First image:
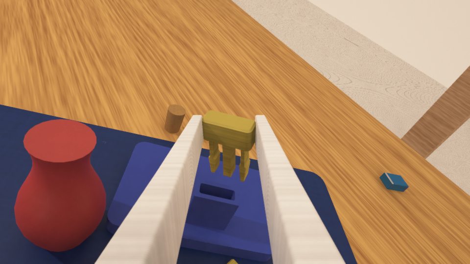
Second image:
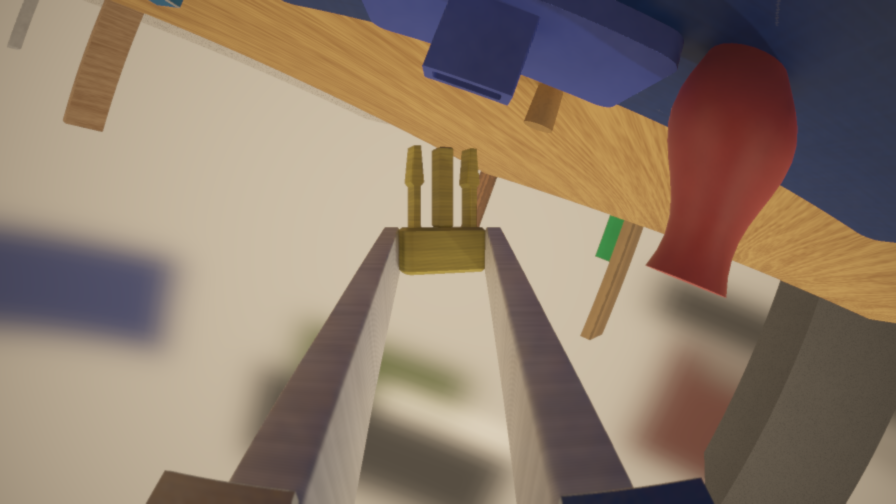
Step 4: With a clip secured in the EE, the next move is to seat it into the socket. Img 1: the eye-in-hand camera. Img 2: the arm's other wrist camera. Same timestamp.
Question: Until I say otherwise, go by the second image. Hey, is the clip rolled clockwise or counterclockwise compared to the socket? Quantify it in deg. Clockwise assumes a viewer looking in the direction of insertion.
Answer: 21.5° clockwise
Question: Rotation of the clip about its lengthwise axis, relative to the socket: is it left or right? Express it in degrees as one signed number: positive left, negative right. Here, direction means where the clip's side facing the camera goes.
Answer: -21.5
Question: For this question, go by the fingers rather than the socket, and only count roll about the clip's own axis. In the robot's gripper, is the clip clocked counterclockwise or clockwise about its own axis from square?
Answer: clockwise
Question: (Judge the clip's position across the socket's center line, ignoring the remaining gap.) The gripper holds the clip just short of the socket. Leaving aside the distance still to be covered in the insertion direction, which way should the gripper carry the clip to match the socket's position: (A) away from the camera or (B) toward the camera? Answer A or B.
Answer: A
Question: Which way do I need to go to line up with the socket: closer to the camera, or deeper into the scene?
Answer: Deeper into the scene.
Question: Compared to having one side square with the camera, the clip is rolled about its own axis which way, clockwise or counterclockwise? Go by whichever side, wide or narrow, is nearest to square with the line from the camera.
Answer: clockwise
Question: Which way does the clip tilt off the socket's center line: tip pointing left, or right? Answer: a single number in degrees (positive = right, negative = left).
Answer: -19.6
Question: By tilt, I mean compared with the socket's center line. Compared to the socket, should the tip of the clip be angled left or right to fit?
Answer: Right.
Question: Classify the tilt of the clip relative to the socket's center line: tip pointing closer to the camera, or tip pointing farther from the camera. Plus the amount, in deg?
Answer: 3.1° farther
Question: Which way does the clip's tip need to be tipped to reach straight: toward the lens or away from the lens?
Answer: Toward the lens, by 3.1°.
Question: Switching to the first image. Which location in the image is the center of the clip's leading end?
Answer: [229, 172]
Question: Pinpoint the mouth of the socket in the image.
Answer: [217, 191]
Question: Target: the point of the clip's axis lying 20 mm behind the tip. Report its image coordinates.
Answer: [229, 147]
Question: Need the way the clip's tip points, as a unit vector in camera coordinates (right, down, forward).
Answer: [0.00, 0.77, 0.64]
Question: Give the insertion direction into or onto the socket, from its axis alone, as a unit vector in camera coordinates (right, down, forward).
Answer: [-0.34, 0.74, 0.58]
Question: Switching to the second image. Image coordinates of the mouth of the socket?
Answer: [466, 85]
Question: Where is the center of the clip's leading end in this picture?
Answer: [442, 148]
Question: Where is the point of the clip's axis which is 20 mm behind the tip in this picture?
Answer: [442, 211]
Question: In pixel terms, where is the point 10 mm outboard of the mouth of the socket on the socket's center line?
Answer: [456, 113]
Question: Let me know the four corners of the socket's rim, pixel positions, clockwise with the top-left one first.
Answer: [431, 70], [502, 95], [499, 100], [432, 77]
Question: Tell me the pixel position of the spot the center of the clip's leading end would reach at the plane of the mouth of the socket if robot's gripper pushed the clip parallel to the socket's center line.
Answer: [466, 83]
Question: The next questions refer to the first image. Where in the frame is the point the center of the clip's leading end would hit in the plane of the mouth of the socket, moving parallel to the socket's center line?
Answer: [217, 195]
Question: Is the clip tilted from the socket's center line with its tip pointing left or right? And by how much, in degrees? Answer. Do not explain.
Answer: 18.1° right
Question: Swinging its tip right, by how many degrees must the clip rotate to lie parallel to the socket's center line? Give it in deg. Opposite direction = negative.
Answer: -18.1
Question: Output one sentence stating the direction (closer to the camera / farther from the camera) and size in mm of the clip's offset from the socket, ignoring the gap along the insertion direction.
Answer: The clip is 3 mm closer to the camera.
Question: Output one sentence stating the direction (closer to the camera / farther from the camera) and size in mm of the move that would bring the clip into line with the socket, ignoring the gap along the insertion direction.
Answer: Move it 3 mm farther from the camera.
